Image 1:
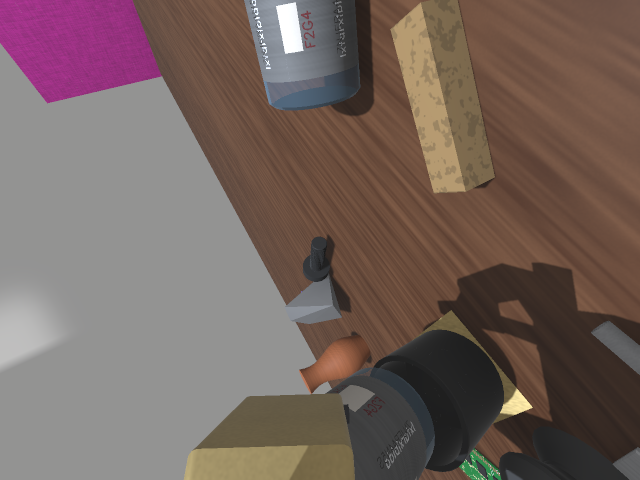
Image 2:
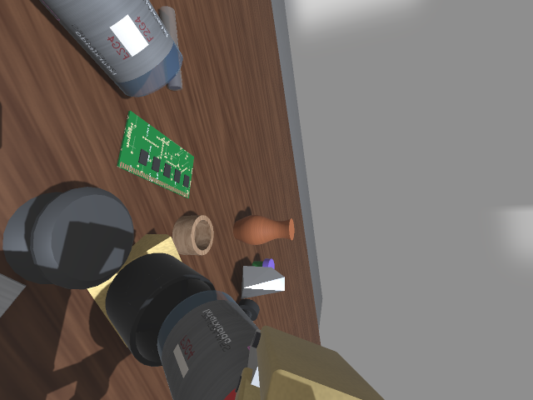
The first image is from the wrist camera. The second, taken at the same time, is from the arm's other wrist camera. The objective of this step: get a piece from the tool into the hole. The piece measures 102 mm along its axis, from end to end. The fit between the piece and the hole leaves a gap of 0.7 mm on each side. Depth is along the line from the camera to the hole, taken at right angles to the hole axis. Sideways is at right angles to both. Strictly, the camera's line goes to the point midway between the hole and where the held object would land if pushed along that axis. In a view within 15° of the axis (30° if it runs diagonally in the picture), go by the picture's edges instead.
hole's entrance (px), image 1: x=411, y=411
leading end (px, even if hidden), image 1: x=385, y=416
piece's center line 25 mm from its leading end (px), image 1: x=361, y=443
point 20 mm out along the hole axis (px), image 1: x=388, y=431
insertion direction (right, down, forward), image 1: [0.75, -0.12, 0.66]
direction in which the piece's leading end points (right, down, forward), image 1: [0.60, -0.02, 0.80]
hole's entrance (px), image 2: x=179, y=319
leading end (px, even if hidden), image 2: x=200, y=327
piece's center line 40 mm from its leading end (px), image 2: x=227, y=376
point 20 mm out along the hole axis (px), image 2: x=196, y=336
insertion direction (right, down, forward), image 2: [-0.72, -0.17, 0.67]
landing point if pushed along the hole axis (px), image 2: x=190, y=318
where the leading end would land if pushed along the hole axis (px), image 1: x=398, y=405
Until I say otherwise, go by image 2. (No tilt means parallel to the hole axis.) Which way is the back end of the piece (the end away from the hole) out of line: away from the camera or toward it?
Toward it
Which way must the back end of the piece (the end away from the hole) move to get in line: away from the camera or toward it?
Away from the camera
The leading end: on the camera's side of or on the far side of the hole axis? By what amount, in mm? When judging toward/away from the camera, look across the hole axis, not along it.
far side, 6.4 mm
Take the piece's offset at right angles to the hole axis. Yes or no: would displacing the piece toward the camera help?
Yes
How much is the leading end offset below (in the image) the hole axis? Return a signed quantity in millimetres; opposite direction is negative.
-4.6
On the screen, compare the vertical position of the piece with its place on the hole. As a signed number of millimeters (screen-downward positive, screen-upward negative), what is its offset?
-4.6 mm
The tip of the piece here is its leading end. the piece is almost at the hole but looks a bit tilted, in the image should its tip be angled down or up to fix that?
its tip should be angled down.
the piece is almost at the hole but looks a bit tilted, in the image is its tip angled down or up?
its tip is angled up.
